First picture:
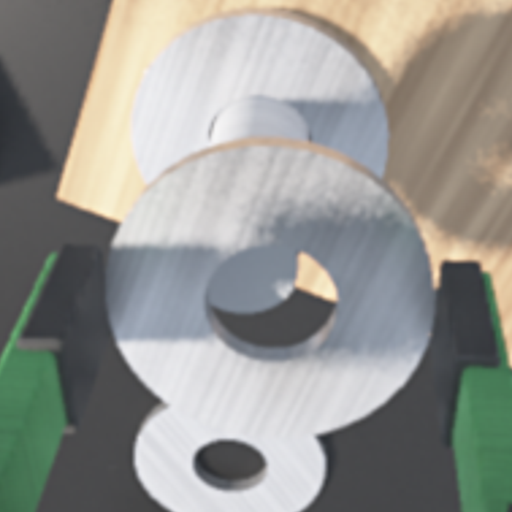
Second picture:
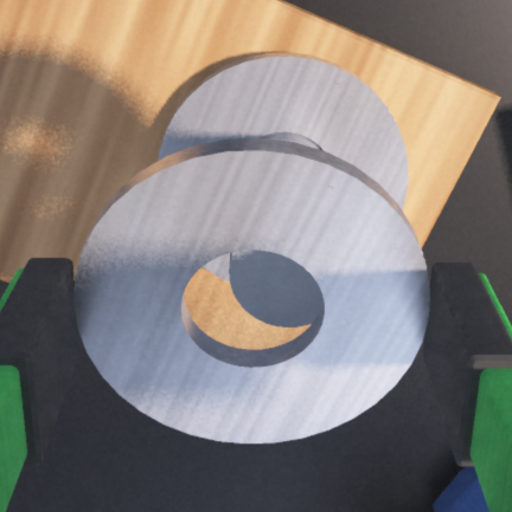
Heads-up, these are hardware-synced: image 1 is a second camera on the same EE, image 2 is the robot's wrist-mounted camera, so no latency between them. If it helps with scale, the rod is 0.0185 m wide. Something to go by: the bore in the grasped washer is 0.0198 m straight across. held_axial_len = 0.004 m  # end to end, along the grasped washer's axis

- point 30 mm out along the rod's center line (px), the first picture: (220, 391)
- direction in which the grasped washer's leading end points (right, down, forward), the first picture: [0.01, -0.54, 0.84]
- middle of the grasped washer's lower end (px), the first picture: (272, 292)
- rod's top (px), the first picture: (240, 266)

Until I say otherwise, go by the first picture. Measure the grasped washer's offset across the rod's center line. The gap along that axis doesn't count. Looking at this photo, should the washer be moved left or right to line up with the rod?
It should be moved left.
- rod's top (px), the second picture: (290, 273)
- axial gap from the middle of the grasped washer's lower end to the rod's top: 6.9 mm
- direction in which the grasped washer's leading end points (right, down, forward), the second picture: [-0.03, -0.47, 0.88]
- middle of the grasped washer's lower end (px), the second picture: (253, 293)
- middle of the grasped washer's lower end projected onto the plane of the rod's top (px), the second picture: (254, 272)
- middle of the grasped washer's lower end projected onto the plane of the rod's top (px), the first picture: (275, 267)
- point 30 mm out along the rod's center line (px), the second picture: (298, 384)

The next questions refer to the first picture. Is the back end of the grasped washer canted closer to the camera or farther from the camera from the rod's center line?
closer

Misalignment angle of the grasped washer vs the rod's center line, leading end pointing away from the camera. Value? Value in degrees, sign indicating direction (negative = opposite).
8

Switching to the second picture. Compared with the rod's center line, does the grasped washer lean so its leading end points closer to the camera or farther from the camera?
closer
